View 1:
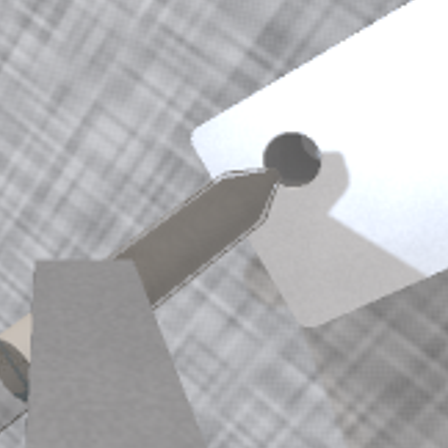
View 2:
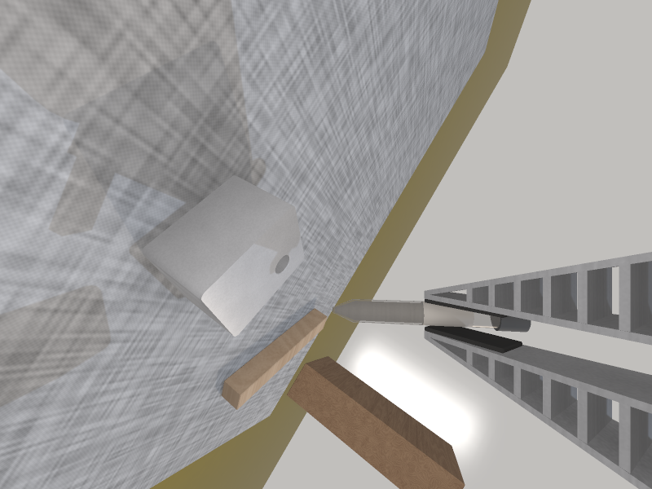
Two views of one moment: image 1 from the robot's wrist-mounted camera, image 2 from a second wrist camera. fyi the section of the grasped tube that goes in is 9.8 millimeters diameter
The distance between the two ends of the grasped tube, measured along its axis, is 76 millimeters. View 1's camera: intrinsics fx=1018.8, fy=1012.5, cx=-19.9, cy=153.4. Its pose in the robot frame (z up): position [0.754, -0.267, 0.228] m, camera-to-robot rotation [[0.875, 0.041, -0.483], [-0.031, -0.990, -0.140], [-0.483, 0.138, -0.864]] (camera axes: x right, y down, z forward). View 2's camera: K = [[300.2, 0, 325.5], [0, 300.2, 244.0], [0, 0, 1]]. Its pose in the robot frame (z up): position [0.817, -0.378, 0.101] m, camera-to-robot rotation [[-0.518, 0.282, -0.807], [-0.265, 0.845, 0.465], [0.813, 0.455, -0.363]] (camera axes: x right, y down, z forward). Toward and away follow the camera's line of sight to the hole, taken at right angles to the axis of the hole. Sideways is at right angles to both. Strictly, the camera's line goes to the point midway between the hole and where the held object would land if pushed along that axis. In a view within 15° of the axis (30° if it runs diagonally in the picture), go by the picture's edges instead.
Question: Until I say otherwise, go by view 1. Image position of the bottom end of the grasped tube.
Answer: [274, 173]
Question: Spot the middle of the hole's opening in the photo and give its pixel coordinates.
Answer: [291, 160]
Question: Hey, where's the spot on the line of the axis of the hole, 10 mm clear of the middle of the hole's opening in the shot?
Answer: [279, 168]
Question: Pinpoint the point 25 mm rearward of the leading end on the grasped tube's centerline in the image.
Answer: [172, 251]
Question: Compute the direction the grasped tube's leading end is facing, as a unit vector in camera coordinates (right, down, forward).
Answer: [0.74, -0.44, 0.52]
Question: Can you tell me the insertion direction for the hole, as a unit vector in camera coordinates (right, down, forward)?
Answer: [0.48, -0.14, 0.86]
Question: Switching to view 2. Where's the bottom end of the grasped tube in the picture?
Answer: [332, 309]
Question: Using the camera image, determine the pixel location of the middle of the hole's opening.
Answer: [282, 264]
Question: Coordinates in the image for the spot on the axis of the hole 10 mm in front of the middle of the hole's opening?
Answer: [299, 274]
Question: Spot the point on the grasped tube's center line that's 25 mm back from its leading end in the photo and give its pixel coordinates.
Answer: [391, 311]
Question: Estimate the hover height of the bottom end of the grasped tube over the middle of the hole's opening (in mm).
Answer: 33.2
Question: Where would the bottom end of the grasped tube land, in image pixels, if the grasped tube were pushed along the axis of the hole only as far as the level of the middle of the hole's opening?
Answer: [275, 272]
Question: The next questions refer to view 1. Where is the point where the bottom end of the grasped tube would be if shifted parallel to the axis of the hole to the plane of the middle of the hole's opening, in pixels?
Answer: [316, 146]
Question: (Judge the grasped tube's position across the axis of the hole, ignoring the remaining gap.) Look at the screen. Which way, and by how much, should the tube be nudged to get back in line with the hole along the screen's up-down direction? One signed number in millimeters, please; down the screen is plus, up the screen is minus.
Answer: +3.0 mm
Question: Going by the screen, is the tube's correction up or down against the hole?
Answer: The correction is down on the screen.
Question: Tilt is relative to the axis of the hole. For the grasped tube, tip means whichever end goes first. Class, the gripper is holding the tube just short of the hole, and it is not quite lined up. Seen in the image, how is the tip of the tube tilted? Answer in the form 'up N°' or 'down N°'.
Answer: up 21°
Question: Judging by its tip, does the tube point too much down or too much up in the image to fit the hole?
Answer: up
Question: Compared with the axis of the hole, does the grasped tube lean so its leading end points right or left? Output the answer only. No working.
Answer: Right
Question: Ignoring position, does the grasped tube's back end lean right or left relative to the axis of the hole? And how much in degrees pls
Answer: 21° left
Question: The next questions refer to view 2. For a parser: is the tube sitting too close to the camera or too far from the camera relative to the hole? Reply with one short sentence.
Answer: It is too close to the camera.
